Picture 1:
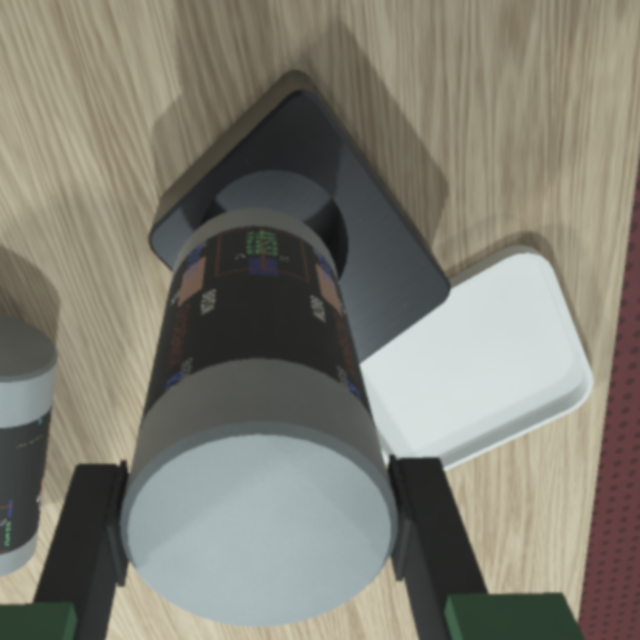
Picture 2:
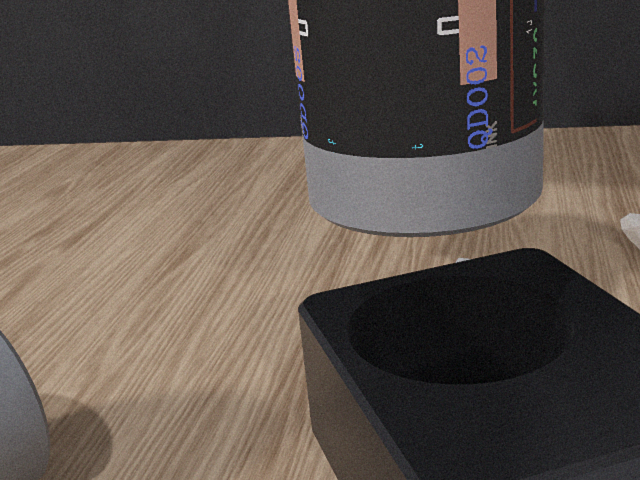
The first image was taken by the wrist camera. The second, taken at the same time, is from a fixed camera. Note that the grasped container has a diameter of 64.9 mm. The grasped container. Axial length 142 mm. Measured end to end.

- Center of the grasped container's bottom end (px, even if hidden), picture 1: (254, 291)
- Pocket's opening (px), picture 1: (272, 251)
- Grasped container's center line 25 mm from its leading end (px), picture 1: (255, 320)
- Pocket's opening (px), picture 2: (457, 323)
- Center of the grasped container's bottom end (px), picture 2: (423, 195)
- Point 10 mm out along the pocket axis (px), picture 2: (456, 293)
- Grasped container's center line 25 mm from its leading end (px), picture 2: (419, 108)
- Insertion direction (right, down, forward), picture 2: [0.09, 0.92, 0.38]
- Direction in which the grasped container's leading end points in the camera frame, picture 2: [0.09, 0.92, 0.38]
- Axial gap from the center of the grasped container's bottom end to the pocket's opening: 40.5 mm
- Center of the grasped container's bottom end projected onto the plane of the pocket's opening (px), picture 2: (430, 321)
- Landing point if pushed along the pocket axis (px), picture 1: (253, 253)
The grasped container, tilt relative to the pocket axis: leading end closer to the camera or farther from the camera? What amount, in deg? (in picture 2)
0.0°
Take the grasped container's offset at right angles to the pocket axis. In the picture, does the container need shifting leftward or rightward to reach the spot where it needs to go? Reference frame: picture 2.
It needs shifting rightward.
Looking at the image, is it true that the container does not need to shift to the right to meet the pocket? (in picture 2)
No
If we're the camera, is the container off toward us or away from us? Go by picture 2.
away from us
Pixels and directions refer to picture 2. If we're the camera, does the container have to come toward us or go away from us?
toward us
